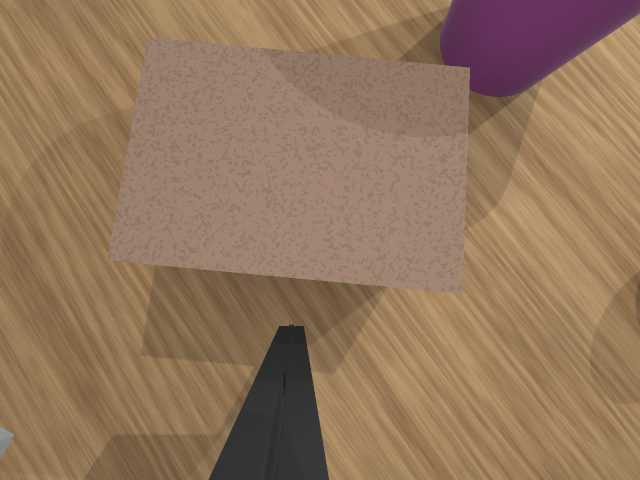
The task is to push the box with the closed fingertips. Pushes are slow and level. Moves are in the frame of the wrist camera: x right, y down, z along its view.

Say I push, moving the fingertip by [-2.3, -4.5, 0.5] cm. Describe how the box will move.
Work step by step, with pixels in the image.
The push goes from [292, 339] to [239, 231].
In the image, it goes mostly up.
The center of mass is at [303, 195]. Projected to the push's height, it's at [305, 206].
The push's line passes left of the center of mass.
Pushing up, left of the center of mass, turns it clockwise.
Answer: It slides, and turns clockwise by about 25° (seen from above).

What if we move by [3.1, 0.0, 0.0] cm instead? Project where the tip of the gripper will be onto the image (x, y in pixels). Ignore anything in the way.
[367, 339]

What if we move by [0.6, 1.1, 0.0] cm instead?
[305, 366]

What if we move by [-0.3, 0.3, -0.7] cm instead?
[283, 353]
